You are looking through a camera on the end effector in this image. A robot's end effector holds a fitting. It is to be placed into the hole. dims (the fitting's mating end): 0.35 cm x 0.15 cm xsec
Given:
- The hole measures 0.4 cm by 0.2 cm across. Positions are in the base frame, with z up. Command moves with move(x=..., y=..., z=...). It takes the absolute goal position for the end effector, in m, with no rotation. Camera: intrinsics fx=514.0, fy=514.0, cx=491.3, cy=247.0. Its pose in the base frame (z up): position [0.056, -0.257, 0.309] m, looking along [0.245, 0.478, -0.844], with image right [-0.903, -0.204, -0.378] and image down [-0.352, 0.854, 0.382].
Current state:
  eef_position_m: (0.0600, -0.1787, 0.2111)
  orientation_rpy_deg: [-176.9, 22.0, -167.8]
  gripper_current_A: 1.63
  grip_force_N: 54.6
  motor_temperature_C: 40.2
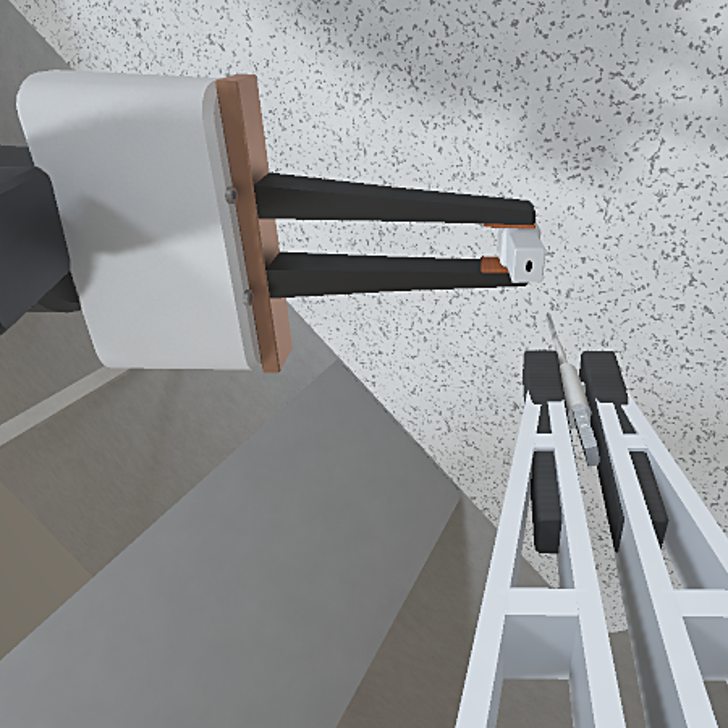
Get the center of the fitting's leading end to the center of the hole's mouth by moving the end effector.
move(x=0.0722, y=-0.1820, z=0.1948)
